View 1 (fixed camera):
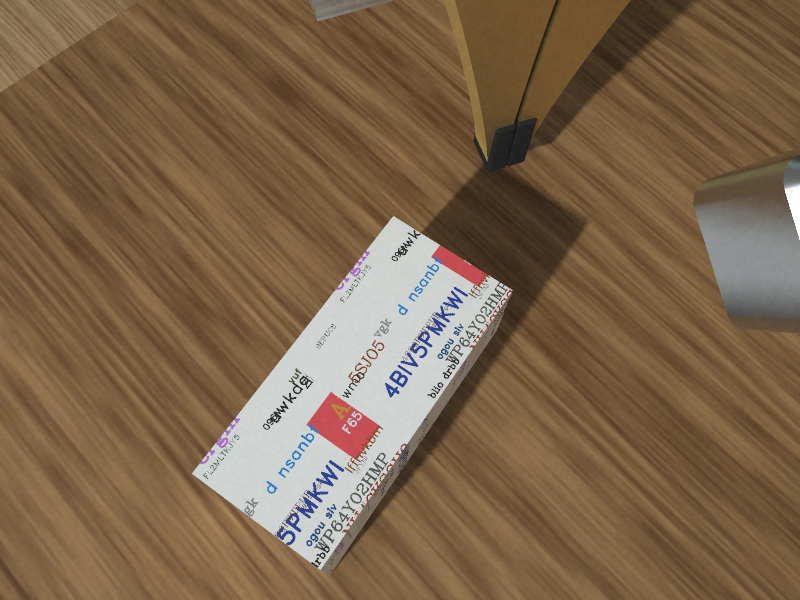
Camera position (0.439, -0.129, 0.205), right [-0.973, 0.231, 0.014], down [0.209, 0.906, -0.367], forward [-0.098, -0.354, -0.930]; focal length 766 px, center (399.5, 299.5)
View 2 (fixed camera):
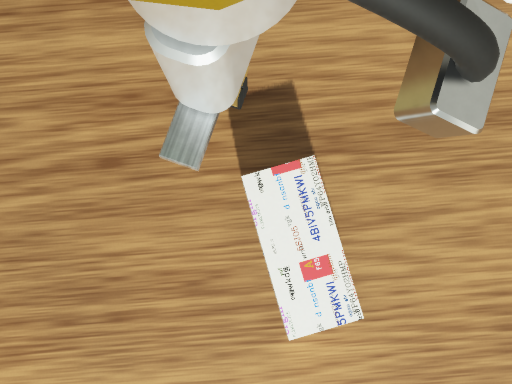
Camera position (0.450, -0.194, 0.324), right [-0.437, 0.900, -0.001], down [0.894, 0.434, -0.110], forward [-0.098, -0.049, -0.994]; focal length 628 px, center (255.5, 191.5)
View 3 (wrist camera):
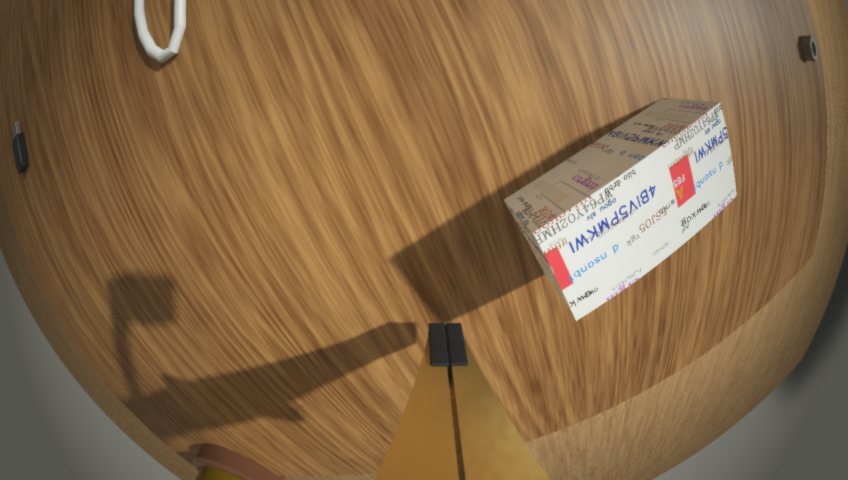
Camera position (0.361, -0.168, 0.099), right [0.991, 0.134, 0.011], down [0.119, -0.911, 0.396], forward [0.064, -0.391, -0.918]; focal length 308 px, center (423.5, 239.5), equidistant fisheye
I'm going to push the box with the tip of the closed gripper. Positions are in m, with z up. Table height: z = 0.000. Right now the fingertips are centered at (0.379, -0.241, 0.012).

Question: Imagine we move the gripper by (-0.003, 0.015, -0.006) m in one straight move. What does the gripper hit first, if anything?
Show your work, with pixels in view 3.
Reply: Path of the gripper's tip: (444, 334) to (441, 292)
Height above the table: 0.012 m to 0.006 m
Nothing is in the way.
Answer: Nothing

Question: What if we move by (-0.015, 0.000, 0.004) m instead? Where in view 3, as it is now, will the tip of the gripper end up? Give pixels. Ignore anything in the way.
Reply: (402, 338)

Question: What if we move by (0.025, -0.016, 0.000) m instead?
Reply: (495, 367)

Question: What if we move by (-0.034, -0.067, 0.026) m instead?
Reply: (345, 466)
